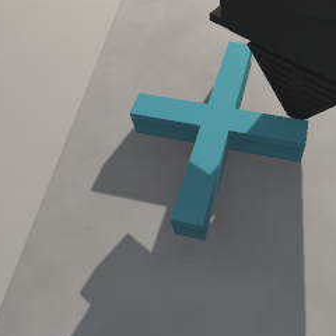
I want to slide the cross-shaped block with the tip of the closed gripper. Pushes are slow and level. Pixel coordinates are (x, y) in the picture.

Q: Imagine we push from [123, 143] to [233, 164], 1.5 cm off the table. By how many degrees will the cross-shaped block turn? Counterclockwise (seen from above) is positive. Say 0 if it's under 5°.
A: 25
